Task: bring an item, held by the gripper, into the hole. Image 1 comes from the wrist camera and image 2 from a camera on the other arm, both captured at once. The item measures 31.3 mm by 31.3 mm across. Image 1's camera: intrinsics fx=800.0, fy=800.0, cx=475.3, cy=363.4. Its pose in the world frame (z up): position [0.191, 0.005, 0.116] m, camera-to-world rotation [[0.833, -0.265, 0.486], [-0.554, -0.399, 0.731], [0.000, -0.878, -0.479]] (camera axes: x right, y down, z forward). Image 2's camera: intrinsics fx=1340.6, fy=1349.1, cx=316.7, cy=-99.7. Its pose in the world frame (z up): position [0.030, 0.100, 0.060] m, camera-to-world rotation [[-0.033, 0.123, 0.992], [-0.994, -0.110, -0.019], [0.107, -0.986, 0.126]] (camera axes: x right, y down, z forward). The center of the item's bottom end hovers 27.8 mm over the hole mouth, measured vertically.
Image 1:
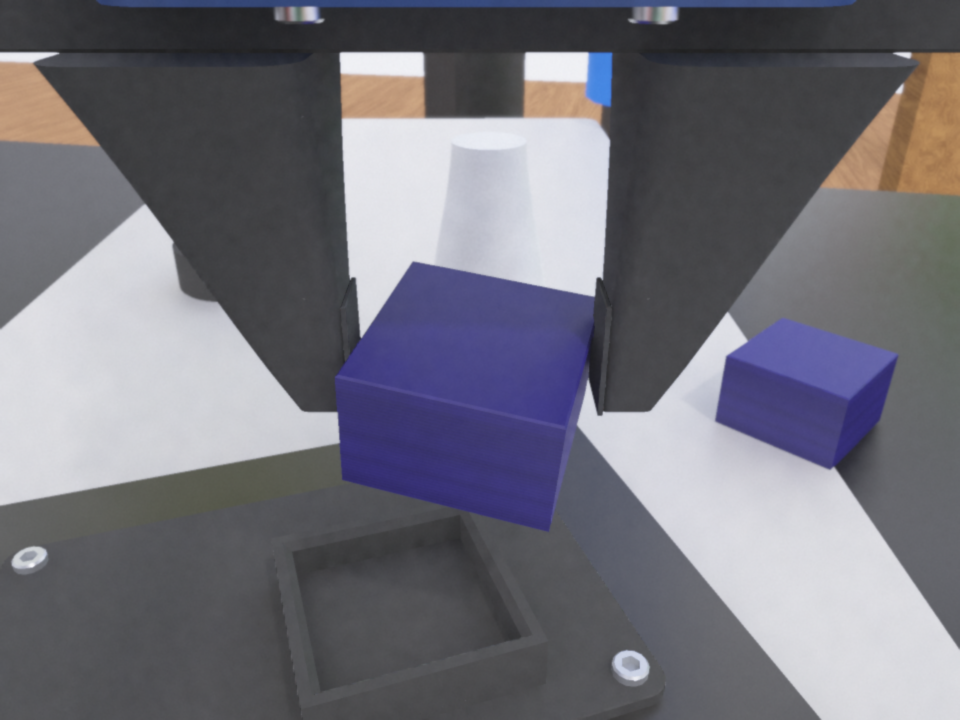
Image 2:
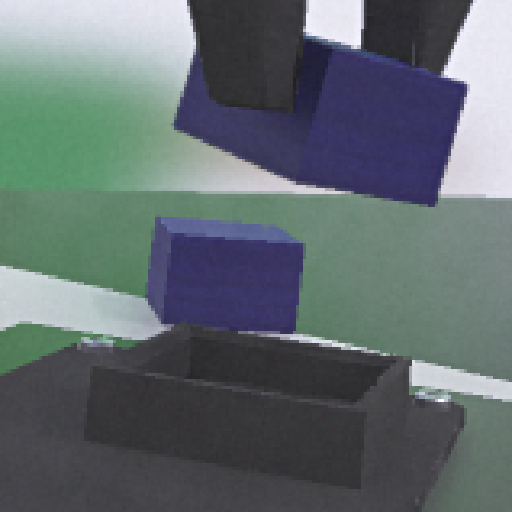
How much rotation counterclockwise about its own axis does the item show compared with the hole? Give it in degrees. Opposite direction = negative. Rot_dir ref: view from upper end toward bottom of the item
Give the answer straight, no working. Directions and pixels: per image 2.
-34.2
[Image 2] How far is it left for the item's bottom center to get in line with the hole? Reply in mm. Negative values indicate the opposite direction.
2.8
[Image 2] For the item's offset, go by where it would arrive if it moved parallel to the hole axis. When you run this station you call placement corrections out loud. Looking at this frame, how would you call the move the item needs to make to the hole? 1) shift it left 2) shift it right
1
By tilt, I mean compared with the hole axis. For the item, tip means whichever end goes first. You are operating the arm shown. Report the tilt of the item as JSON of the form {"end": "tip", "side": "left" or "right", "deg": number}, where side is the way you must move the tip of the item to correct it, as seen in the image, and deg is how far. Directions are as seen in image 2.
{"end": "tip", "side": "right", "deg": 10.1}
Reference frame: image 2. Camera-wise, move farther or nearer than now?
Nearer
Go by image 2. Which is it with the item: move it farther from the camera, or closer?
Move it closer to the camera, 13.1 mm.
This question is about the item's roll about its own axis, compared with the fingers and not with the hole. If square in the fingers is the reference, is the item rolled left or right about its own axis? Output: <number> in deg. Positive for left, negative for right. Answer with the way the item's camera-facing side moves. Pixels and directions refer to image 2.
15.6
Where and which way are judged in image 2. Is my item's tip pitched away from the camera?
Yes.
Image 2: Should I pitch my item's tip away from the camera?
No.
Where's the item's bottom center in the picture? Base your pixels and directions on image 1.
(472, 435)
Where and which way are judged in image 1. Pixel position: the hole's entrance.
(399, 585)
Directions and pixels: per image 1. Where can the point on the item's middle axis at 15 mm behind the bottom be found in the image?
(477, 362)
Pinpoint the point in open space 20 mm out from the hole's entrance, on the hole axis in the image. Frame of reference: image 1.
(393, 492)
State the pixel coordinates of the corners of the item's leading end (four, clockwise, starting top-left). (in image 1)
(411, 358), (584, 396), (548, 533), (342, 481)
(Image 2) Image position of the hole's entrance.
(263, 362)
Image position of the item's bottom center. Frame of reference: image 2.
(302, 167)
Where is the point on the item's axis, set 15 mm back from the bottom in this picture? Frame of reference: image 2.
(328, 77)
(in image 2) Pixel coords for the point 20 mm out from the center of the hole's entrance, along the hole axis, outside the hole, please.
(278, 224)
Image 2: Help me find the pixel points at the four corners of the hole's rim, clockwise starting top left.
(122, 365), (193, 328), (388, 359), (347, 403)
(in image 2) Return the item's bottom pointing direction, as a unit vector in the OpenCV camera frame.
[-0.28, 0.96, -0.08]
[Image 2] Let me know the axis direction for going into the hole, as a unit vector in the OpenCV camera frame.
[-0.11, 0.99, -0.13]
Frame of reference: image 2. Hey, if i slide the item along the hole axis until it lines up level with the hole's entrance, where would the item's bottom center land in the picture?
(283, 346)
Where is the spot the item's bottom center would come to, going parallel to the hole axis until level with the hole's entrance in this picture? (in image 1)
(472, 567)
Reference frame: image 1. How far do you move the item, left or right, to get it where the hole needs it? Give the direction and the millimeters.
12.9 mm left
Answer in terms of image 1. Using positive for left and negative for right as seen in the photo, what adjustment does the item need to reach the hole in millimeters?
+12.9 mm
